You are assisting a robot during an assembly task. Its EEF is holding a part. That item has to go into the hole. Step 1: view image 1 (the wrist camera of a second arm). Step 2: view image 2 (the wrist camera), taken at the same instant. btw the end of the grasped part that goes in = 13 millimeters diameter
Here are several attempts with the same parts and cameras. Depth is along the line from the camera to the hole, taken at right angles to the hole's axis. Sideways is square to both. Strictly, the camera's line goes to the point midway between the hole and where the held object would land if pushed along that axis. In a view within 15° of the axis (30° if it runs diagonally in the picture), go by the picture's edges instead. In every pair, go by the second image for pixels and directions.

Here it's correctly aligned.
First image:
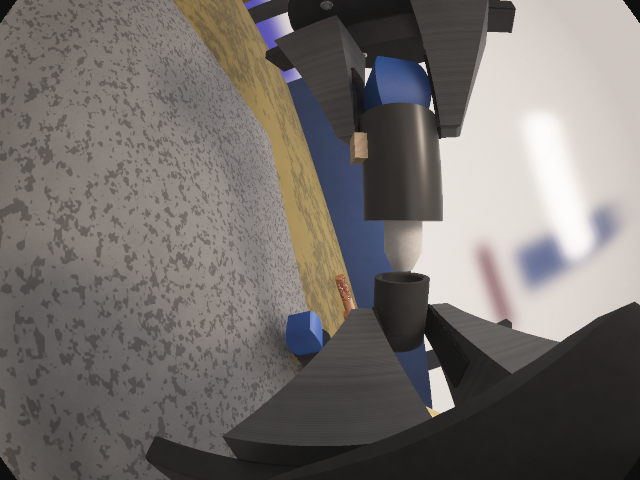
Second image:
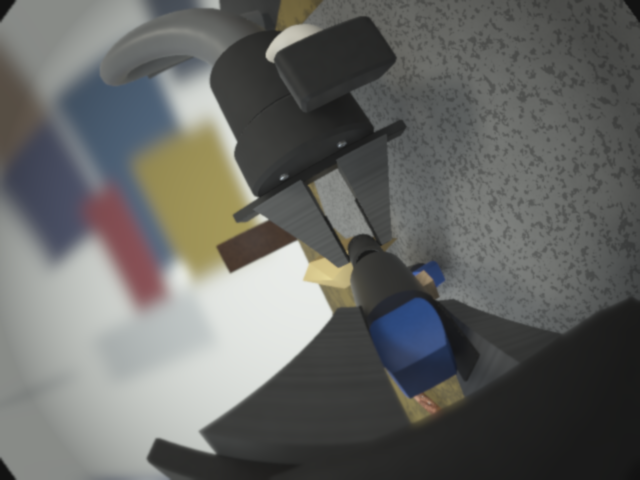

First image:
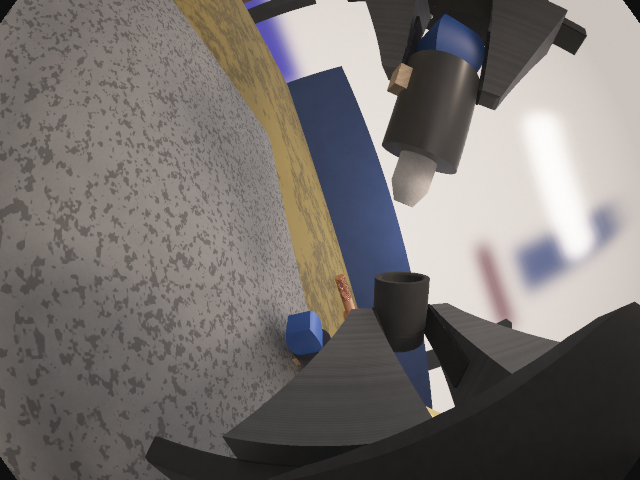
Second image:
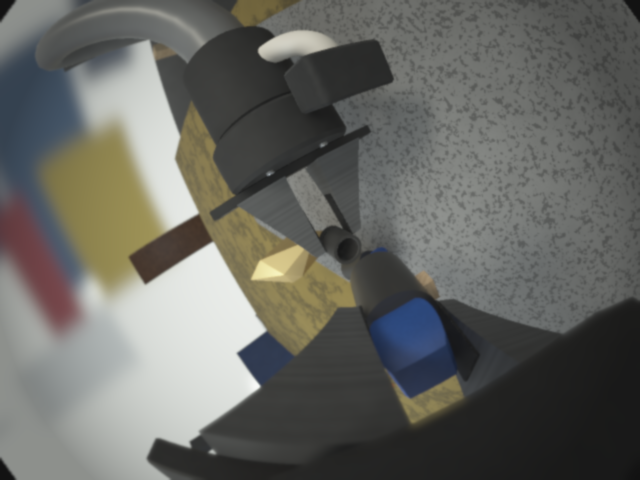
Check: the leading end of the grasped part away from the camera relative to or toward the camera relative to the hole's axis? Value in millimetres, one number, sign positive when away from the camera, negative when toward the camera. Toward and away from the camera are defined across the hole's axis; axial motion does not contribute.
0
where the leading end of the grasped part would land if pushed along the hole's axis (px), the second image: (348, 249)
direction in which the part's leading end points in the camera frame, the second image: [-0.01, -0.30, 0.96]

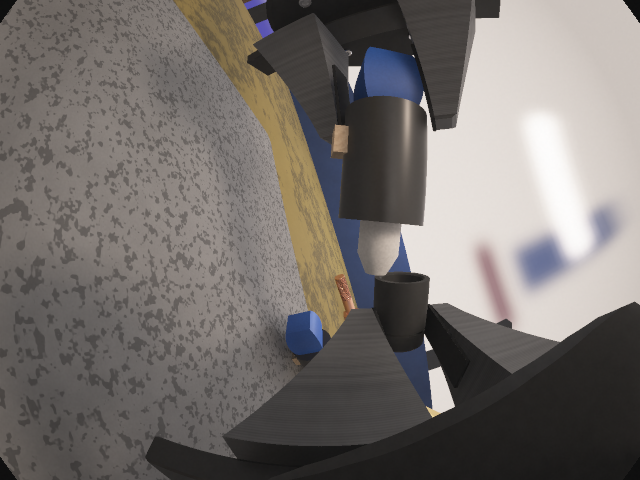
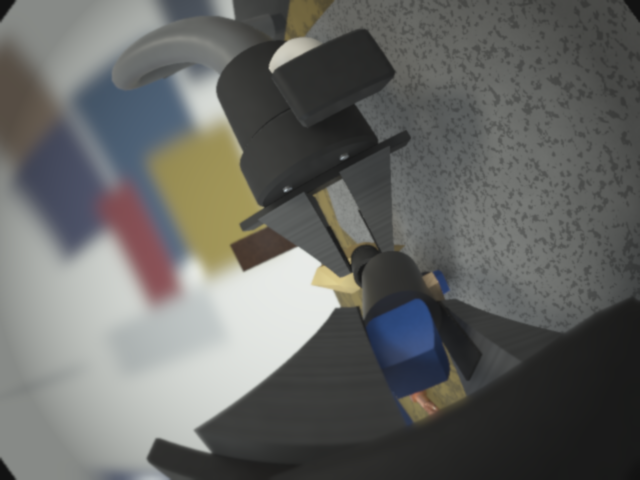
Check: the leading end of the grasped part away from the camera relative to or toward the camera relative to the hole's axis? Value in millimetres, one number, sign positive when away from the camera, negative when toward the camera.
-3
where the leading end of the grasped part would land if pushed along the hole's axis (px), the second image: (385, 262)
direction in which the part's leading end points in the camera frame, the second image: [0.14, -0.31, 0.94]

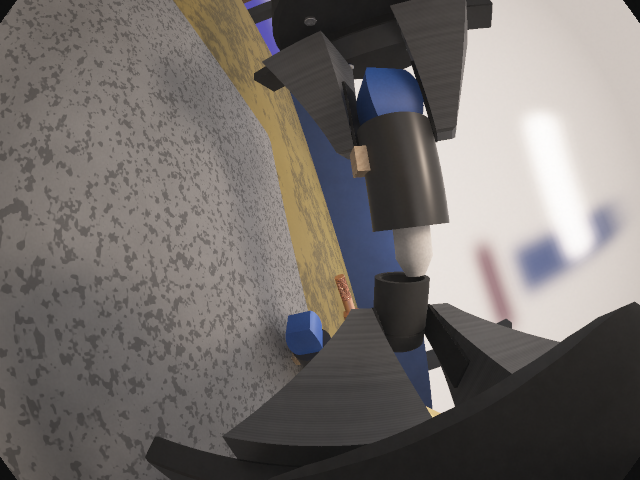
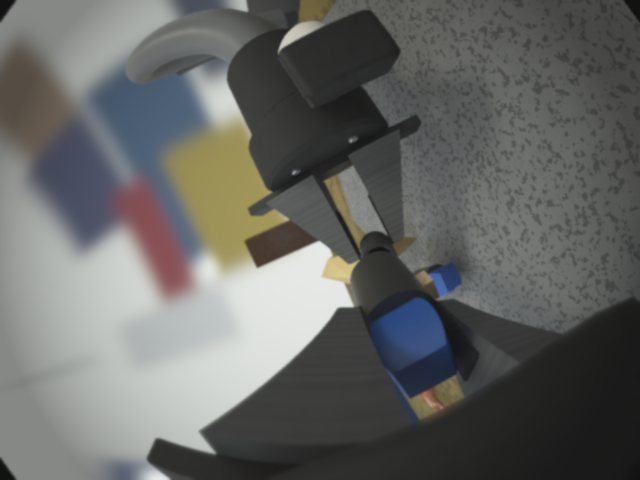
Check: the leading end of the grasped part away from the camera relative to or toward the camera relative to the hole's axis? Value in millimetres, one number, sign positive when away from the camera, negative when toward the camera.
1
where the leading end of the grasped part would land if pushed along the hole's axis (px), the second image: (371, 264)
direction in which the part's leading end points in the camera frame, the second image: [-0.01, -0.30, 0.96]
